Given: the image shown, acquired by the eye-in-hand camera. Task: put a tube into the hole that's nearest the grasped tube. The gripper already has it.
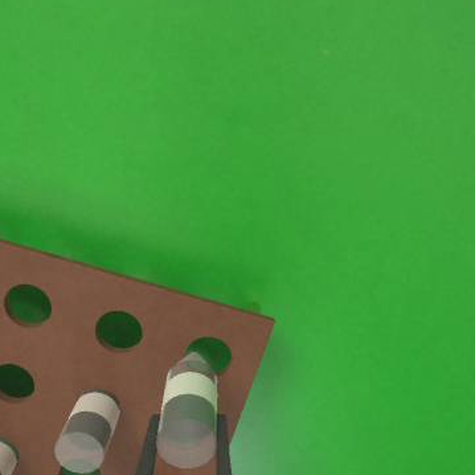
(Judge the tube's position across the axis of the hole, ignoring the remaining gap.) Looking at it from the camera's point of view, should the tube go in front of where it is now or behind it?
behind
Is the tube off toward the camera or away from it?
toward
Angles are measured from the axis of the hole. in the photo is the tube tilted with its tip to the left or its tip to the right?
left
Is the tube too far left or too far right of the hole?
left
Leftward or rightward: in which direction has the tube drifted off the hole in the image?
Leftward
